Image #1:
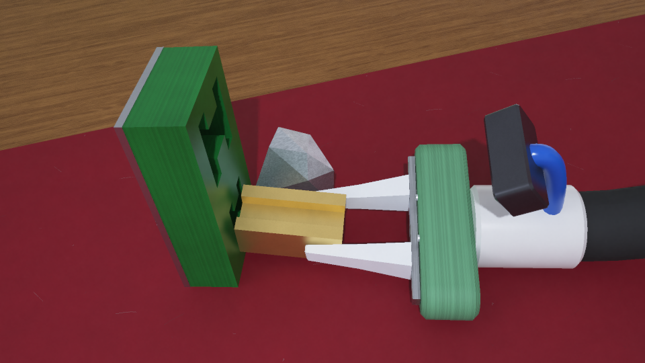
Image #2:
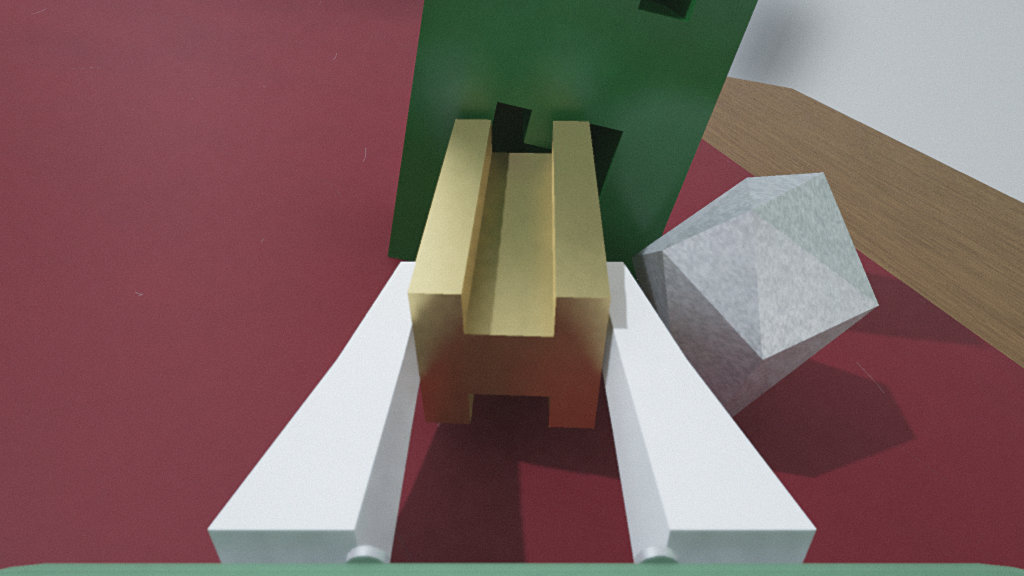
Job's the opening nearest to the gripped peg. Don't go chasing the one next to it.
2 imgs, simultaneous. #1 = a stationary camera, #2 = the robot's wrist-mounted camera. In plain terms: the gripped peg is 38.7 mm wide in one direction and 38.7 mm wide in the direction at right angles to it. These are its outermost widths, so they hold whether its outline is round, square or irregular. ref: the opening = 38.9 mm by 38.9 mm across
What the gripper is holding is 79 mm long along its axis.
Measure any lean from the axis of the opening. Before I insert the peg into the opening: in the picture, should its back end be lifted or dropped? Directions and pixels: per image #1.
Lifted
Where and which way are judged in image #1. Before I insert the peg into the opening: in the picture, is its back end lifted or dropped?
Dropped
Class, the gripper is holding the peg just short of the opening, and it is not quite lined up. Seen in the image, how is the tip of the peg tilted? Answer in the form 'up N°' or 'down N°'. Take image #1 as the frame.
up 5°
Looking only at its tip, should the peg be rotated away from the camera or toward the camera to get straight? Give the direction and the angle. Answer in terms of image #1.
Away from the camera, 5°
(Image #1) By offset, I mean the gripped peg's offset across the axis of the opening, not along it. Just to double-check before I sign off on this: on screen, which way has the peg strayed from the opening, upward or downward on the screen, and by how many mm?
Downward, 6.2 mm
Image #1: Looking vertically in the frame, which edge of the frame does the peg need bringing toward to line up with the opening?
The top edge
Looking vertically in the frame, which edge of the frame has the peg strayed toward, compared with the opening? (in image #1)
The bottom edge
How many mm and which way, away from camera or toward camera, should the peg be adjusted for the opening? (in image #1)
3.8 mm away from the camera.
